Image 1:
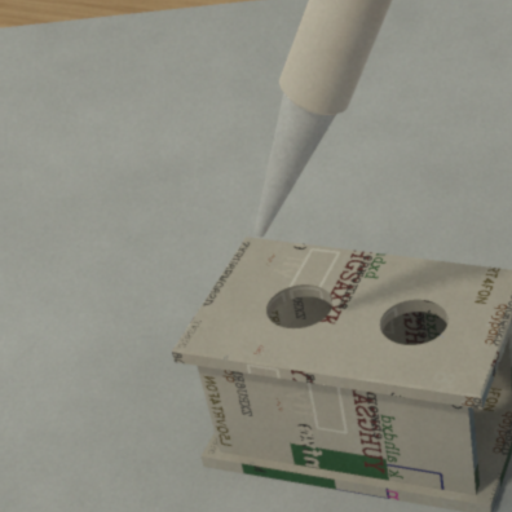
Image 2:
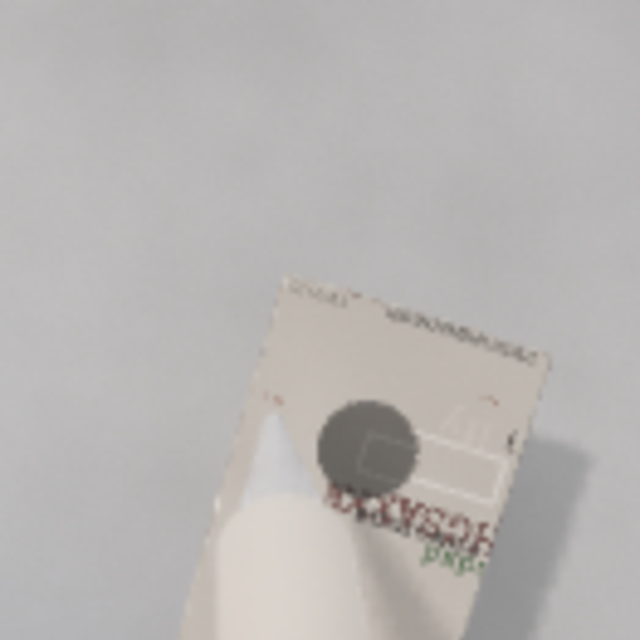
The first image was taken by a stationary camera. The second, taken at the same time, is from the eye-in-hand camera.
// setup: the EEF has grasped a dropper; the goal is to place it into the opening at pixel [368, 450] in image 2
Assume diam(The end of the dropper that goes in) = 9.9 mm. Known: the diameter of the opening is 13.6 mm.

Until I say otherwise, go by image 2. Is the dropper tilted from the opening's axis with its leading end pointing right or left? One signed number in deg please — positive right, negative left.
-2

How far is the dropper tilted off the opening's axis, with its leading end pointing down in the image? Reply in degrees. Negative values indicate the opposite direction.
-26

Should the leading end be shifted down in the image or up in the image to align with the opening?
Down
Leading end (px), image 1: [259, 233]
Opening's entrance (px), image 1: [299, 306]
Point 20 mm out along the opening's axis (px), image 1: [284, 227]
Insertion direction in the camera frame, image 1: [0.06, 0.78, 0.62]
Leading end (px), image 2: [273, 421]
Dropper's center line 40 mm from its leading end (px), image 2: [289, 603]
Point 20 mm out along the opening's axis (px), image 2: [379, 444]
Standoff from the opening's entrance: 0.0283 m
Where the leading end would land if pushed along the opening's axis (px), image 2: [274, 433]
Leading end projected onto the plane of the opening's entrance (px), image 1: [282, 348]
